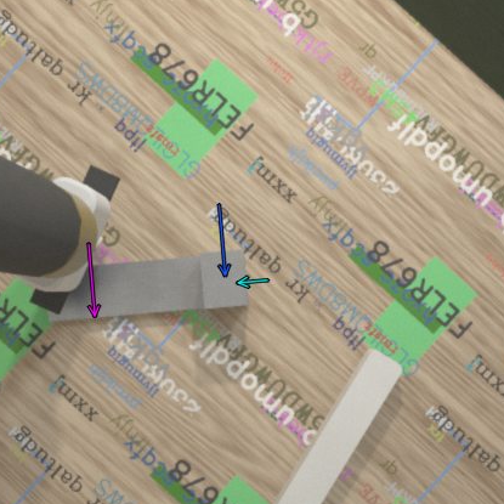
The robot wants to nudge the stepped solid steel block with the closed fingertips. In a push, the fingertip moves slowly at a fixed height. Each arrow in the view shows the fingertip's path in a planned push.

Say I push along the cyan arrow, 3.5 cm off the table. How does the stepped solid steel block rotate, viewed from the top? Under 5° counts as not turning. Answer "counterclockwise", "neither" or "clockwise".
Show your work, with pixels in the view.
The push goes from (267, 280) to (238, 282).
In the view, it goes mostly left.
The center of mass is at (179, 283).
The push's line passes through the center of mass.
Pushing left, through the center of mass, slides it with almost no turn.
Answer: neither
